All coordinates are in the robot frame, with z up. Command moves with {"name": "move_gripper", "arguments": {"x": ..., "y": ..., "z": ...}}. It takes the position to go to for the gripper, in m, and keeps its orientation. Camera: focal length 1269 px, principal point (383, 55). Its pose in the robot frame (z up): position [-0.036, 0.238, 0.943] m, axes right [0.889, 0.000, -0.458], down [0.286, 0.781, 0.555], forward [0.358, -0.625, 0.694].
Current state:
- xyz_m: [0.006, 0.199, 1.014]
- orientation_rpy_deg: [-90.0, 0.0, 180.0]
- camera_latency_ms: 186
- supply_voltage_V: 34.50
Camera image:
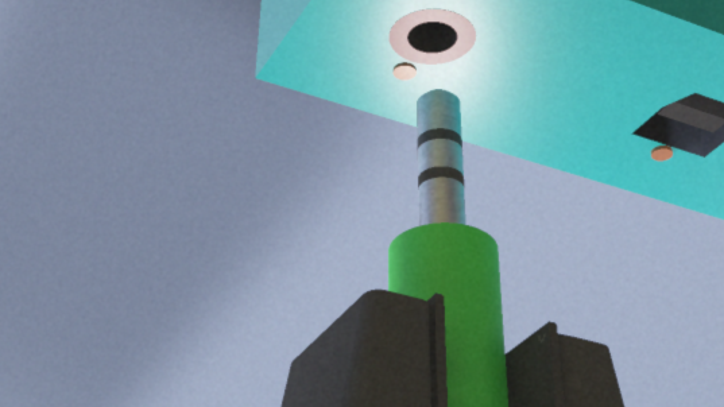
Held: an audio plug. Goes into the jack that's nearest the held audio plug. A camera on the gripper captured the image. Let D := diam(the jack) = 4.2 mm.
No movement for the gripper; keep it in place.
{"name": "move_gripper", "arguments": {"x": 0.006, "y": 0.199, "z": 1.014}}

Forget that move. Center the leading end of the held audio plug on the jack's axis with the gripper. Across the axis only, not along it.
{"name": "move_gripper", "arguments": {"x": 0.006, "y": 0.199, "z": 1.014}}
